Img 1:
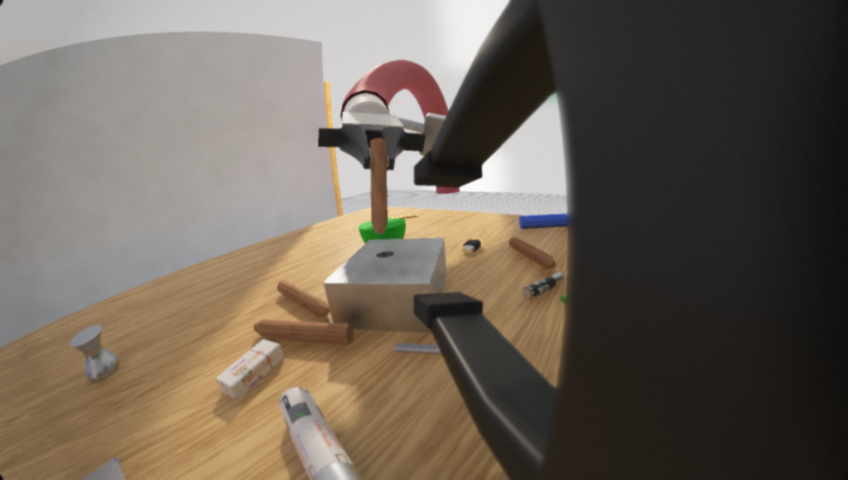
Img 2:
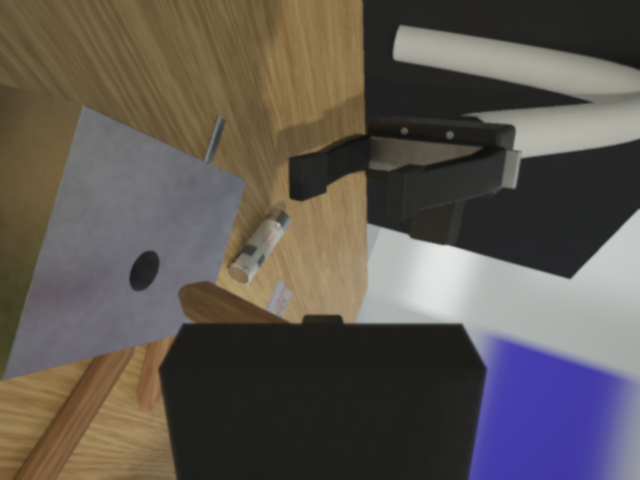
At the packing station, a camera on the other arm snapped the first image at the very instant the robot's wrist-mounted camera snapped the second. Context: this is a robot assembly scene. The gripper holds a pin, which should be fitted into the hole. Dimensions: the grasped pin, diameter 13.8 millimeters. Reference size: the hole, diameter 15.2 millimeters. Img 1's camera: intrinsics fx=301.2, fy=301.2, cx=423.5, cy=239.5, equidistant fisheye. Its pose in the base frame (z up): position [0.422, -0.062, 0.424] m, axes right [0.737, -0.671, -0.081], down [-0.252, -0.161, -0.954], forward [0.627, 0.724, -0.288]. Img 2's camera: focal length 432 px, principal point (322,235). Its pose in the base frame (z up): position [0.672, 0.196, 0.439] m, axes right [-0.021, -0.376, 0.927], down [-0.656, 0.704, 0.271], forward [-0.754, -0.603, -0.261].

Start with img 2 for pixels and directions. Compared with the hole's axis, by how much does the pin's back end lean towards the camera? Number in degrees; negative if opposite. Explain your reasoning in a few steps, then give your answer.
If it were straight, the pin would be seen about 61° from end-on
It's seen about 41° from end-on
Its back end leans 61 - 41 = 20° nearer to the camera, so its tip points further from the camera
Answer: +20
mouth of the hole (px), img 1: (385,254)
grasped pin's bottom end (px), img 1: (379,233)
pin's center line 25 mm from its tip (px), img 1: (379,203)
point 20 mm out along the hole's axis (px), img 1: (382,231)
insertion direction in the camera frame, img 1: [0.08, 0.95, 0.29]
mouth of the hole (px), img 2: (145,270)
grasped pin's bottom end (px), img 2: (186,292)
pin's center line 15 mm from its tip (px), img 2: (213,307)
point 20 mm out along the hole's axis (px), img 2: (192,287)
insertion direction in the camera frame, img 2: [-0.93, -0.27, 0.26]
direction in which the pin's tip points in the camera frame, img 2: [-0.77, -0.25, 0.59]
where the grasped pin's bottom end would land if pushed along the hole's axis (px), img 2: (143,277)
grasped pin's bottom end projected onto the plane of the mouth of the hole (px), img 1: (382,254)
